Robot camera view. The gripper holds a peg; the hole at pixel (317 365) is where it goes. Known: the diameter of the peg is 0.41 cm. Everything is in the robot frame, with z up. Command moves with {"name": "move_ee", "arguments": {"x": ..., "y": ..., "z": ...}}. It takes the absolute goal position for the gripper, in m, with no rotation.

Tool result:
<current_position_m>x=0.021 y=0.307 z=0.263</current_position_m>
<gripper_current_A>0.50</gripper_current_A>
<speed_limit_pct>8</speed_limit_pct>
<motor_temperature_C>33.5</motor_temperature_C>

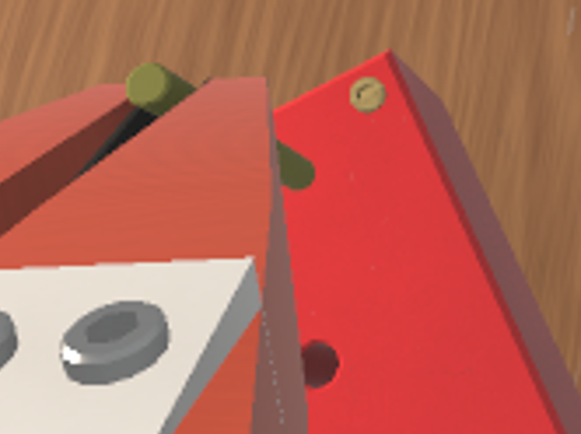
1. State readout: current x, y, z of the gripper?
x=0.021 y=0.307 z=0.263

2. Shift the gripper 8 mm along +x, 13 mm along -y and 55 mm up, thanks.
{"name": "move_ee", "arguments": {"x": 0.029, "y": 0.294, "z": 0.318}}
